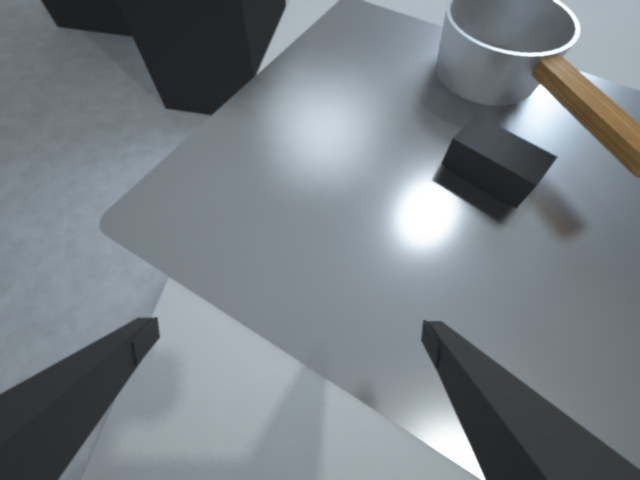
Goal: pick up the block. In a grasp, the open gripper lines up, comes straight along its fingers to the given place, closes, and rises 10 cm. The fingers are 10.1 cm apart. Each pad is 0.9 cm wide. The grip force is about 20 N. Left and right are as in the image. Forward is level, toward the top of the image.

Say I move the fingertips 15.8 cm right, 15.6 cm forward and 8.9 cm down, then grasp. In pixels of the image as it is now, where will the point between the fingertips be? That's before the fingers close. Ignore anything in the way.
(494, 171)

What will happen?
It's held firmly, and lifts cleanly.
